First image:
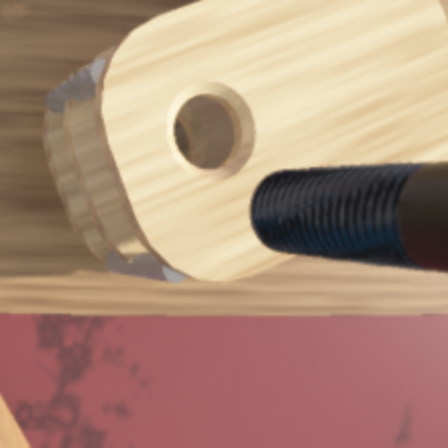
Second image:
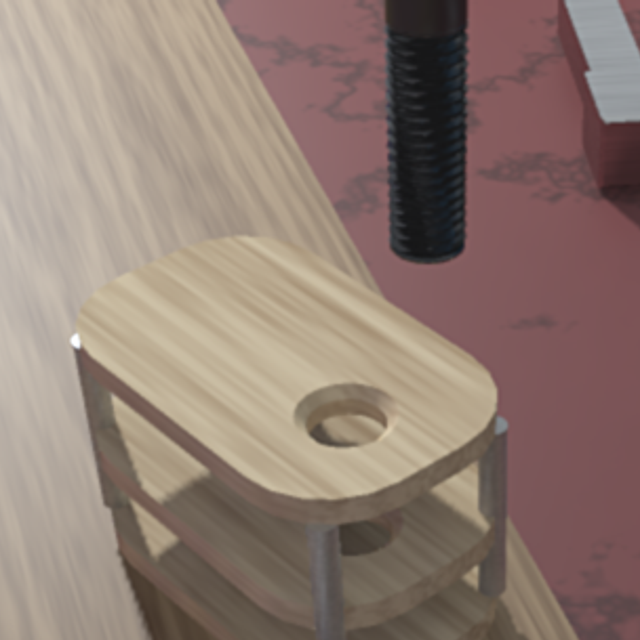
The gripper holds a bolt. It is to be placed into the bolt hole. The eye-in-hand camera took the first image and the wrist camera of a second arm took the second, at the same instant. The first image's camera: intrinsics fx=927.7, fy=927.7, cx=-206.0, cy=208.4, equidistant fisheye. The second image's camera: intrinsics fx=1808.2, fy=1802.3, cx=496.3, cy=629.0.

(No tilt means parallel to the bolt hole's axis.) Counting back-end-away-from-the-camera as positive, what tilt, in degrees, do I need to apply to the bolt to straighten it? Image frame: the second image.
-3 degrees

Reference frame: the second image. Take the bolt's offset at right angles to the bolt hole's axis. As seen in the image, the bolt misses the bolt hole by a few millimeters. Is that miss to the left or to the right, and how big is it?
To the right, 13.9 mm

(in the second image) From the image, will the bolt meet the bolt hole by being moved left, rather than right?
Yes

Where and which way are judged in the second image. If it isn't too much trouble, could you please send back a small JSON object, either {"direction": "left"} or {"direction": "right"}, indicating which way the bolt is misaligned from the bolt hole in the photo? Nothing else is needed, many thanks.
{"direction": "right"}

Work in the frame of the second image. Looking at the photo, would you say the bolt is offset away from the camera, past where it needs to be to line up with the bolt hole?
Yes

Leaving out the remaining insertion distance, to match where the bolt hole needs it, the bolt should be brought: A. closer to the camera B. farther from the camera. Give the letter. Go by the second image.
A
